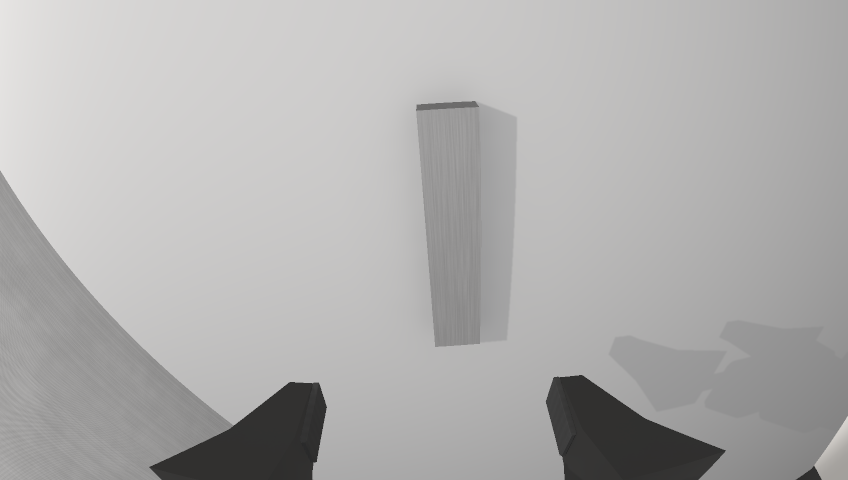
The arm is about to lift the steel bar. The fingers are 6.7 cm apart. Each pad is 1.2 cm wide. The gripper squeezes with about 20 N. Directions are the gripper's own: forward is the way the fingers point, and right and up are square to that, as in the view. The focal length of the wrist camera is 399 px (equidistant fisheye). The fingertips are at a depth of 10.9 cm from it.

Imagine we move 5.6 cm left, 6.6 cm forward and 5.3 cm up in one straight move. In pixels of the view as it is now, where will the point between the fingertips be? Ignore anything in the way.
(279, 151)

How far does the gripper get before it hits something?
All the way

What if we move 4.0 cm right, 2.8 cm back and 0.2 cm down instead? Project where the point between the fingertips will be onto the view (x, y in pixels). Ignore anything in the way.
(593, 467)

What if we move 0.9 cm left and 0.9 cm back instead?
(405, 420)
